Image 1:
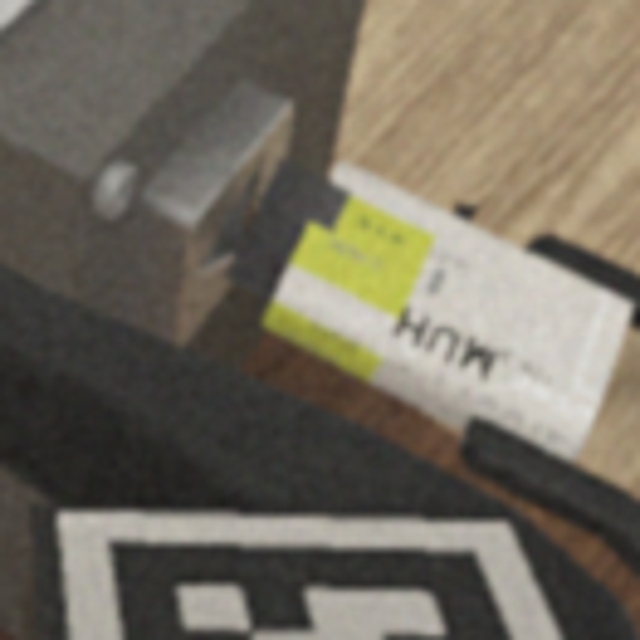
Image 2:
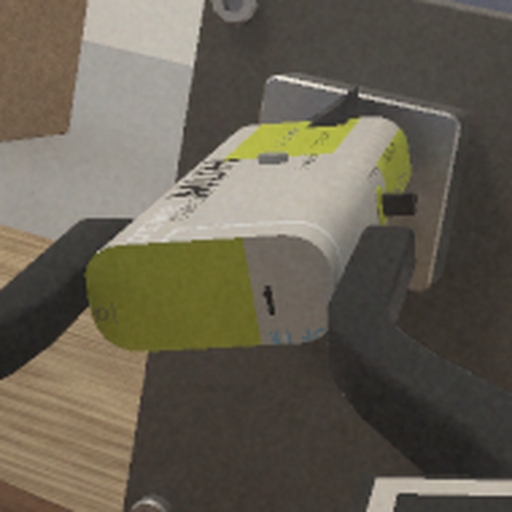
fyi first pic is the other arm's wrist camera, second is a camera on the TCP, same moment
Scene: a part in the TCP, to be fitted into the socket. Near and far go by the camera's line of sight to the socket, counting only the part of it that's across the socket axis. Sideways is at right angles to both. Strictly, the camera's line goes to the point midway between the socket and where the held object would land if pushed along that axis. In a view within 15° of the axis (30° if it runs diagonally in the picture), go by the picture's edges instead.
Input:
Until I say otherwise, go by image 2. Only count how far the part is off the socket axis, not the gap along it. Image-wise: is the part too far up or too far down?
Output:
Too far up

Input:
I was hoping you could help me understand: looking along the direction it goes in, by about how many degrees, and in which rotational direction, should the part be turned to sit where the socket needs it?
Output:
15° clockwise

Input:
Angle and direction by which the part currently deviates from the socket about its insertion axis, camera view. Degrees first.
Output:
15° counterclockwise

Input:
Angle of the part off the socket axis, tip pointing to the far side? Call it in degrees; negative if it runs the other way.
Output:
1

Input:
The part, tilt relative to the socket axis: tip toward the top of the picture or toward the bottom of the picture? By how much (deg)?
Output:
12 deg up

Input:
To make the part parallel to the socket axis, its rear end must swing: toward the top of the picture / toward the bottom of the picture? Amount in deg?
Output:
12 deg up
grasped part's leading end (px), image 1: (253, 216)
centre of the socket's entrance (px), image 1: (235, 228)
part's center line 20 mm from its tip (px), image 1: (402, 292)
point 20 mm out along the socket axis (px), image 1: (378, 299)
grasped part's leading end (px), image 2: (332, 146)
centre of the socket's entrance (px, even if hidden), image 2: (346, 184)
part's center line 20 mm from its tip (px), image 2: (288, 199)
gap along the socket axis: 2.9 mm
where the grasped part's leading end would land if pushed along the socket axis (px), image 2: (339, 143)
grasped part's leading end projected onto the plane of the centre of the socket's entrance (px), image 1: (233, 207)
